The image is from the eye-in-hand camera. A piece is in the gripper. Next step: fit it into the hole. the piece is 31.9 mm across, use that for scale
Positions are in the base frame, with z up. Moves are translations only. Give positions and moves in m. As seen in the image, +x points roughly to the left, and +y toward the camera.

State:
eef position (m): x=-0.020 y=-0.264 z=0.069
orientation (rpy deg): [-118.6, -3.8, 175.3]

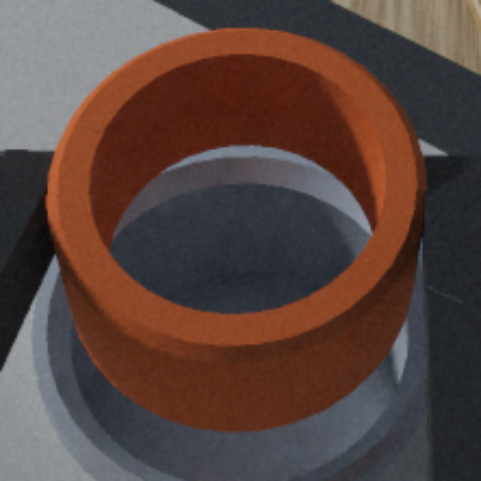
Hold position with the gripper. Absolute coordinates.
x=-0.020 y=-0.264 z=0.069

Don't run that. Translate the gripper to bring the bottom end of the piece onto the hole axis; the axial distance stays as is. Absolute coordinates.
x=-0.020 y=-0.264 z=0.069
